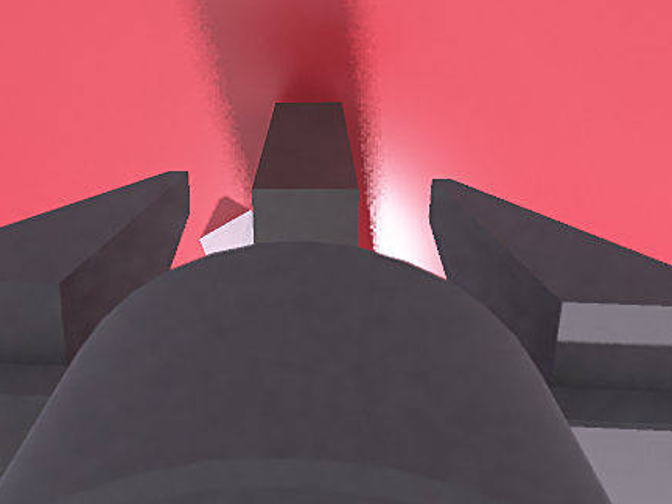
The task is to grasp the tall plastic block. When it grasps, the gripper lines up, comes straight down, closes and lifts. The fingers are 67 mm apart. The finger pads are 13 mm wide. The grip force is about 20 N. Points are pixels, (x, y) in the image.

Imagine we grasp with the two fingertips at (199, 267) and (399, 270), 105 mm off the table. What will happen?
The fingers miss it, and close on air.
